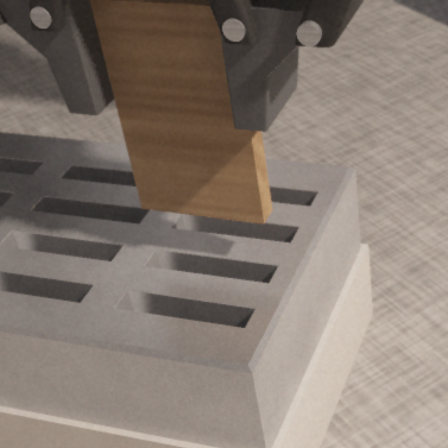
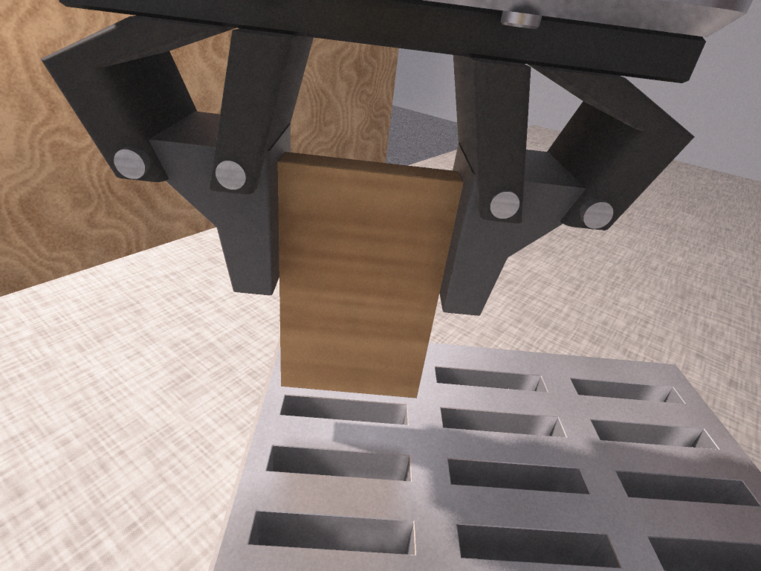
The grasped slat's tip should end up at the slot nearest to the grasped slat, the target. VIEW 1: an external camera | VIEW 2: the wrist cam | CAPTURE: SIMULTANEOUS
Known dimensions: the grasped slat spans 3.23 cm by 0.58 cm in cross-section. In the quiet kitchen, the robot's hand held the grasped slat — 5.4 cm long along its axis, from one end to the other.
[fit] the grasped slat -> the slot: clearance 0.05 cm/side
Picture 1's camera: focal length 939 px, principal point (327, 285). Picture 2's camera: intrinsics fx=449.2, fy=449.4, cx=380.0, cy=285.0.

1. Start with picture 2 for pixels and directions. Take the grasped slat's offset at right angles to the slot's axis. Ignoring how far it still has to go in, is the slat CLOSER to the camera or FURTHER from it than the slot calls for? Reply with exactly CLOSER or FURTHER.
CLOSER
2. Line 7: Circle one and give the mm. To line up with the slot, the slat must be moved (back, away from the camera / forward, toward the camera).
Back, away from the camera, 4.4 mm
